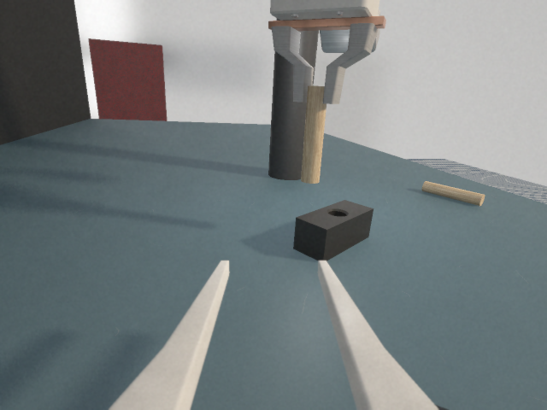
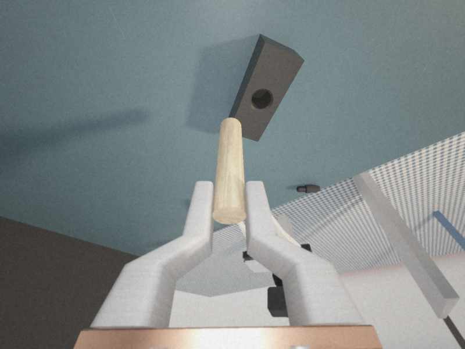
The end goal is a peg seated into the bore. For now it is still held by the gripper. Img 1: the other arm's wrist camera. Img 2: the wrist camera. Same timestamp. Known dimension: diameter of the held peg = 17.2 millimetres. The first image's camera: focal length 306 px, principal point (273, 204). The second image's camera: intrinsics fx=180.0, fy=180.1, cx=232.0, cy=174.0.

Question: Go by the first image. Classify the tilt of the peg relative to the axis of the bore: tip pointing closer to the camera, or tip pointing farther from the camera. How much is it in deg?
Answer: Closer, 1°
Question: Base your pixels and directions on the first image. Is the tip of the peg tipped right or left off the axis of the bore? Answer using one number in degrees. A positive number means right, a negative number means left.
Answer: 1
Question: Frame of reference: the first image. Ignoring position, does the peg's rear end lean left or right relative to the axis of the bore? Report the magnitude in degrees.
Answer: Left, 1°
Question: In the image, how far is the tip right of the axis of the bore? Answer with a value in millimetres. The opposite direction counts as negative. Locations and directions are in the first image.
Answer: -29
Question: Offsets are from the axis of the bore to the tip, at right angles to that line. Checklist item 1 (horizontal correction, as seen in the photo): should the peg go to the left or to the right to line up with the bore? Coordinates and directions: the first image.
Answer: Right
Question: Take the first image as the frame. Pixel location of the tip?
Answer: (310, 181)
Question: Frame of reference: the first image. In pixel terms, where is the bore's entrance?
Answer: (337, 212)
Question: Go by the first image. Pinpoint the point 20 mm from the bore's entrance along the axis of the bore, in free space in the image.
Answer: (340, 192)
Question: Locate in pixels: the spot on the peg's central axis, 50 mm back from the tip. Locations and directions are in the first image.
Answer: (314, 126)
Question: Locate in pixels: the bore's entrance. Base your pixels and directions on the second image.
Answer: (261, 100)
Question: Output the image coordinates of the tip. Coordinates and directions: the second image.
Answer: (230, 127)
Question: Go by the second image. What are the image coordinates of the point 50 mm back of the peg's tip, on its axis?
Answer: (230, 170)
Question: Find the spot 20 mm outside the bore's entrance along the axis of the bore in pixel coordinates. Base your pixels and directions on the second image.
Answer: (264, 111)
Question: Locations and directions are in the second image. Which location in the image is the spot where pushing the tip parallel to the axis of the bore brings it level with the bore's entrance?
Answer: (230, 110)
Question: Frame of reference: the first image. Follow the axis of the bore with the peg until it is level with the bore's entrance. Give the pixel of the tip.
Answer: (307, 209)
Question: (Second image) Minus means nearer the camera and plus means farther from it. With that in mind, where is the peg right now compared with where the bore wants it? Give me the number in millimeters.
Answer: +4 mm
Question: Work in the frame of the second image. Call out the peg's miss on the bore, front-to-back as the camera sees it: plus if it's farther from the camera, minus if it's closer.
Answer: +4 mm
